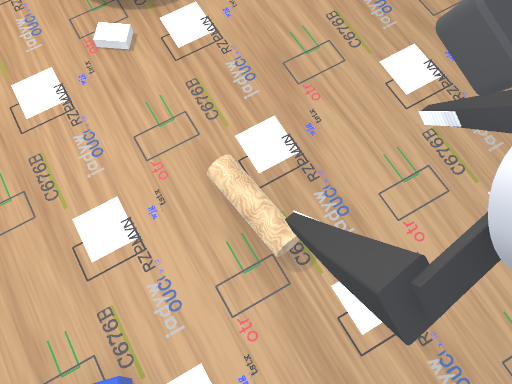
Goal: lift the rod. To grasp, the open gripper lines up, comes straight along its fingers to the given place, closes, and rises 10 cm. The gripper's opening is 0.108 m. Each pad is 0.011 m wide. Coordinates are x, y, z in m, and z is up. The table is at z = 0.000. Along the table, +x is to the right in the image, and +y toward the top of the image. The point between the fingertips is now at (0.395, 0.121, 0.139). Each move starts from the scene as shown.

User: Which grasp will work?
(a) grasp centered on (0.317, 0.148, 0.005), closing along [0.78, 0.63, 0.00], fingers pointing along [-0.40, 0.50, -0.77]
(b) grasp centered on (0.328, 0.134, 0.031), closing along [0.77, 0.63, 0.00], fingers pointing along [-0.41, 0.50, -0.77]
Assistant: (a)

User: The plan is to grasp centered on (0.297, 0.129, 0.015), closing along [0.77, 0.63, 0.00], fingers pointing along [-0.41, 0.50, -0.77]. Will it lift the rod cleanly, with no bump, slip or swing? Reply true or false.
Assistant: true

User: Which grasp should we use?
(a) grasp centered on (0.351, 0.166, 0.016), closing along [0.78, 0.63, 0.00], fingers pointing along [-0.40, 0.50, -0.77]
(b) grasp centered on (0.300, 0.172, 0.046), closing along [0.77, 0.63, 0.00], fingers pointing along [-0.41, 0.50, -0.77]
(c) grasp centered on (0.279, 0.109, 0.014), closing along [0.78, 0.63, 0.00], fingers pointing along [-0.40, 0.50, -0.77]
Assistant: (a)
